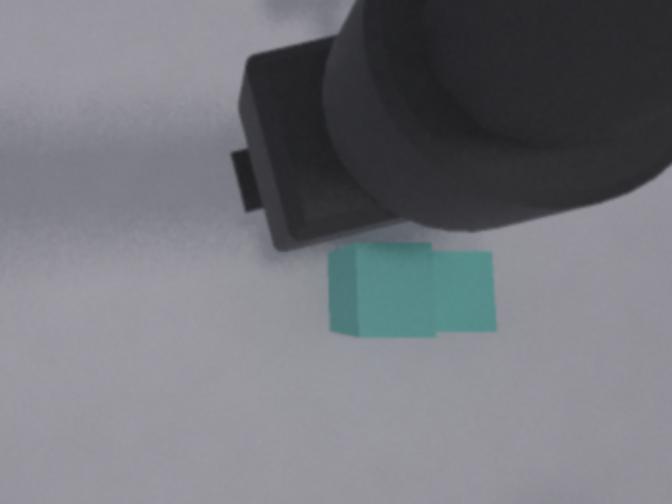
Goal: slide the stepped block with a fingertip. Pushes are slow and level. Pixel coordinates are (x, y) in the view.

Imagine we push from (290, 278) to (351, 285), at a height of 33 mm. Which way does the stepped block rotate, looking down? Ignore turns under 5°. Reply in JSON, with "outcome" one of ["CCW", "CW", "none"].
{"outcome": "none"}
